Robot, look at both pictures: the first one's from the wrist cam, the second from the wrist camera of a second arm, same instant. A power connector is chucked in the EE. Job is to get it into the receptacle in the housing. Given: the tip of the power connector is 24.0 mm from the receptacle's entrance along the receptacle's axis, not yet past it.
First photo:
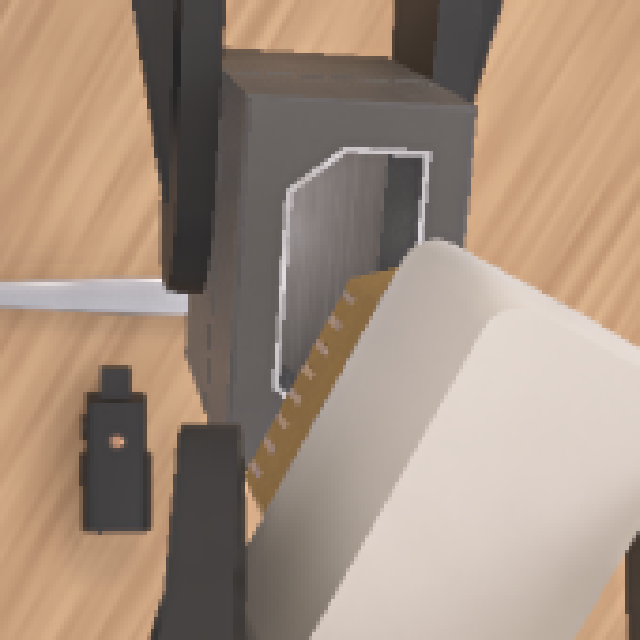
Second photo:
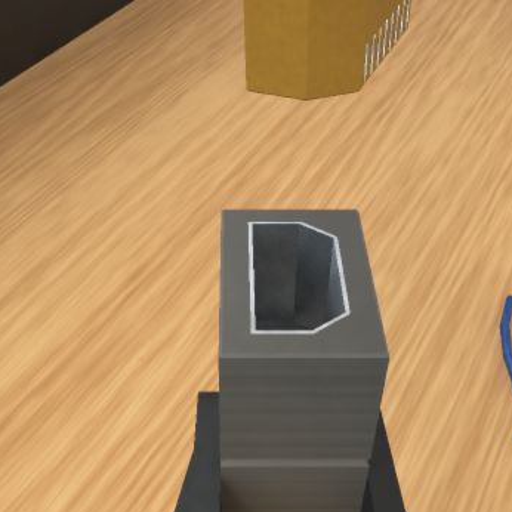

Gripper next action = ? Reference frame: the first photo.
Tilt the power connector's rear end 3 deg left, pivoting on its tip. Twist it 25 deg counterclockwise, as seen from its rear end. Shift the power connector 3 mm right and 3 mm up in the image. Then slide it straight in.
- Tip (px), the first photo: (358, 408)
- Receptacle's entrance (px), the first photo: (348, 293)
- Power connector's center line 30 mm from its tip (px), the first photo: (471, 535)
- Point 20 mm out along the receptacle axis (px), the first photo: (392, 351)
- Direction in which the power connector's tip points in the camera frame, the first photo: [-0.18, -0.31, 0.93]
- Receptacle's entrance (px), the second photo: (296, 273)
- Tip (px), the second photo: (336, 53)
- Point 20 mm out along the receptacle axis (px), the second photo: (308, 106)
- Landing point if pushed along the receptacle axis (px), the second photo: (318, 258)
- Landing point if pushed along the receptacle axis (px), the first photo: (311, 331)
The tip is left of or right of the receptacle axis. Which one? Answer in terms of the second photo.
Right
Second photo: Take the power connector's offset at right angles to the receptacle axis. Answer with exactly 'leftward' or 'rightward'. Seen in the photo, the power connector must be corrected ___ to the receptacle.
leftward
